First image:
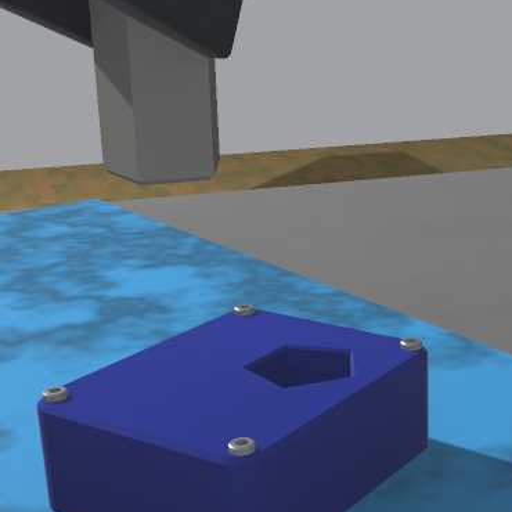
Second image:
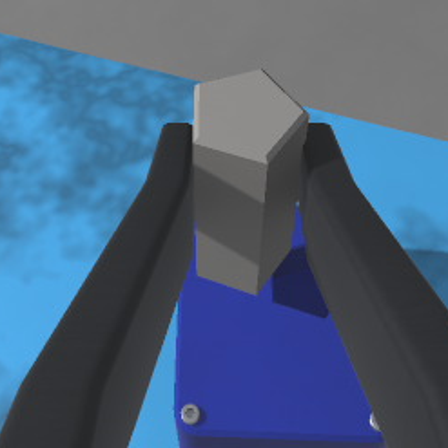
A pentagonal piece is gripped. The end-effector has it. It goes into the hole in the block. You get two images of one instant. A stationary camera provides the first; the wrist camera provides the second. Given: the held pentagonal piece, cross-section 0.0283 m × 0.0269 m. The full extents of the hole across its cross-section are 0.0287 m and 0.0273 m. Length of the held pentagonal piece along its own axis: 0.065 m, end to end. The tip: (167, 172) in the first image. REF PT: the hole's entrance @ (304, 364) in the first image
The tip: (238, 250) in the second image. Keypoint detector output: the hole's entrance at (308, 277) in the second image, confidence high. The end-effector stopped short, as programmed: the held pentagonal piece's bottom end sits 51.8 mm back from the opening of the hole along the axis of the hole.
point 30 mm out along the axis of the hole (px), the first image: (299, 254)
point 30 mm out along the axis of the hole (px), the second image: (313, 233)
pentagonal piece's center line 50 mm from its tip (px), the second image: (243, 149)
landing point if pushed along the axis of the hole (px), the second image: (238, 328)
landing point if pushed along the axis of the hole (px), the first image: (183, 370)
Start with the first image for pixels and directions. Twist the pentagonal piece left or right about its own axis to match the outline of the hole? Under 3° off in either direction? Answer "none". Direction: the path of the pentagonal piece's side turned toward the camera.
none
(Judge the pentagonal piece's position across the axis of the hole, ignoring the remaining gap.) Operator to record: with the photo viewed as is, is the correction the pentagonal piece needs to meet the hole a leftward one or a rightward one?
Rightward
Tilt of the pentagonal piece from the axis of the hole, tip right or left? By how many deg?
left, 1°
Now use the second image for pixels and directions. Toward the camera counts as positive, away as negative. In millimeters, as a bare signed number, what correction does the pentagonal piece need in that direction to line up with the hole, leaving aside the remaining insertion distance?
-21.5
